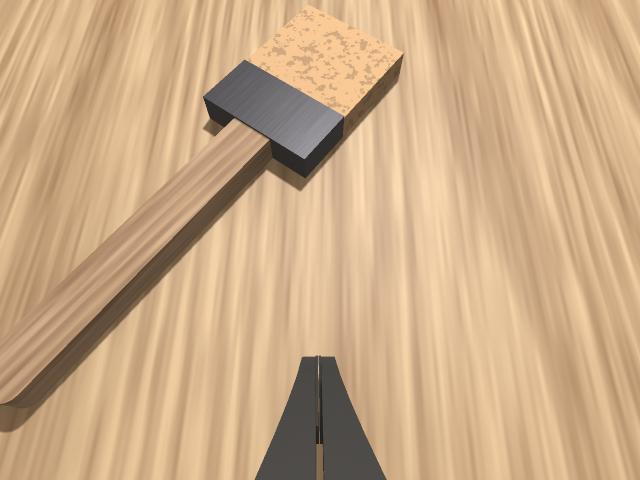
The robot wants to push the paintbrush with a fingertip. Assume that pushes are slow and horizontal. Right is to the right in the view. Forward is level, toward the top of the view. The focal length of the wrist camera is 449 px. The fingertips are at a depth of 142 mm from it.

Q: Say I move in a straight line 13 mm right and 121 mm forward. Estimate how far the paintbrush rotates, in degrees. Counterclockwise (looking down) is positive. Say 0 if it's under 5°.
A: 9

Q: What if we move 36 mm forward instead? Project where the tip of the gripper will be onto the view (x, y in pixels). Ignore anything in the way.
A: (318, 258)

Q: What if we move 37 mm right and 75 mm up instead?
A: (541, 278)

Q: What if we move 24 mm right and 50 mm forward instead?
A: (385, 224)

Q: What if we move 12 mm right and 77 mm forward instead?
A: (350, 163)
